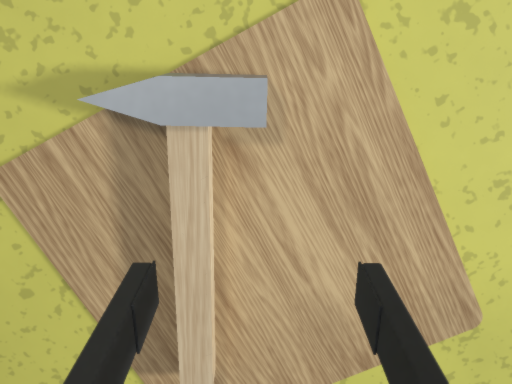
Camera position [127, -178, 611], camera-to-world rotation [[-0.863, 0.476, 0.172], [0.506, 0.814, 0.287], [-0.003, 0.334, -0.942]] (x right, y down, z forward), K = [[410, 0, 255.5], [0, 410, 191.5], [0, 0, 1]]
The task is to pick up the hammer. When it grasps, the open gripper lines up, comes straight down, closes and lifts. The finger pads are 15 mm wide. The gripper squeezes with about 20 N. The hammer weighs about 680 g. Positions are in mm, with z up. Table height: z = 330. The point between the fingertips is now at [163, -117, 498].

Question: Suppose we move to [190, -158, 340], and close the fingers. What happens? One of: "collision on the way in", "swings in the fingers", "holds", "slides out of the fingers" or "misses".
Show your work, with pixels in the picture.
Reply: Open fingertips: [142, 125] and [237, 125]
Their height above the table: 10 mm
Way in: a finger hits the hammer at [237, 118].
Answer: collision on the way in
